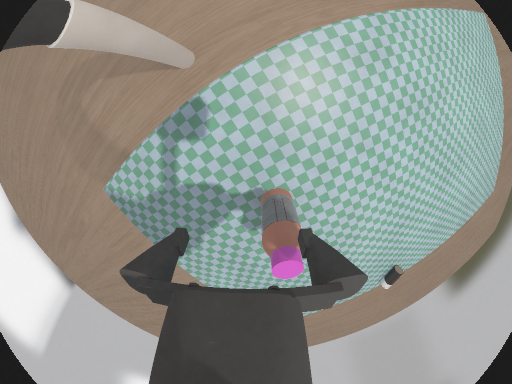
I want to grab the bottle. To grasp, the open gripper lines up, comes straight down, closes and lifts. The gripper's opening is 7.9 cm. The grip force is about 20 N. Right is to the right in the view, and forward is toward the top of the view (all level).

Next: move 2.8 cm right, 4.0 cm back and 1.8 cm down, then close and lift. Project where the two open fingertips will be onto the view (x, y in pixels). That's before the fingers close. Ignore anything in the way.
(233, 253) and (317, 250)

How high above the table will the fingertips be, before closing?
8.8 cm

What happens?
It's held firmly, and lifts cleanly.

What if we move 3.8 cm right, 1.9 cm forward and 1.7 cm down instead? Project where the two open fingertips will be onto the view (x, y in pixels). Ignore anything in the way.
(240, 199) and (344, 198)

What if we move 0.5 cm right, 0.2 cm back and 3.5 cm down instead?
(205, 209) and (295, 208)
